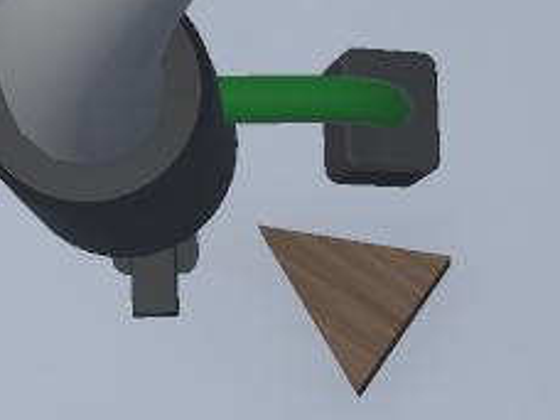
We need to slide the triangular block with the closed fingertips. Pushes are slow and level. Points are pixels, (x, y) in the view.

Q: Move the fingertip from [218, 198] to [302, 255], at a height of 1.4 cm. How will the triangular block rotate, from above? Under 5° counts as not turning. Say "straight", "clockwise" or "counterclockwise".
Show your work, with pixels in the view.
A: In the view, it goes mostly right.
The center of mass is at [356, 295].
The push's line passes through the center of mass.
Pushing right, through the center of mass, slides it with almost no turn.
Answer: straight
